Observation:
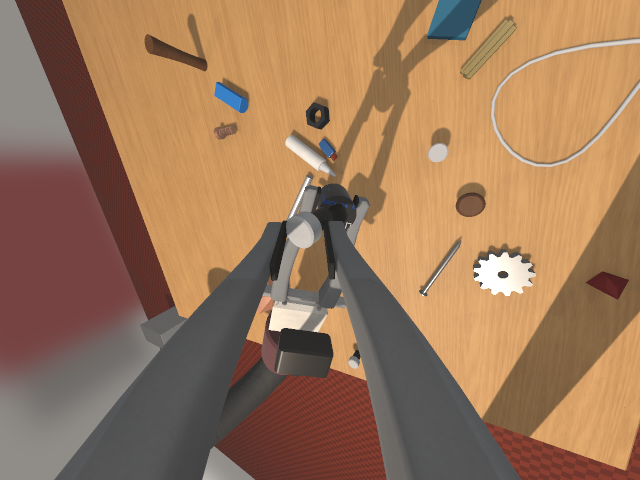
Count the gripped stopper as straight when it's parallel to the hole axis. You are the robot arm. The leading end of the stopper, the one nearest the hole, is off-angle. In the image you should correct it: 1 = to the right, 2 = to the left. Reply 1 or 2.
2

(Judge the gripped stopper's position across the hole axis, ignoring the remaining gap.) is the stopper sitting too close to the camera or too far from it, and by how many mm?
too close to the camera, 2.0 mm

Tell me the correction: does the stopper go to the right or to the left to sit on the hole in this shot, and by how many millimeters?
To the right, 7.7 millimeters
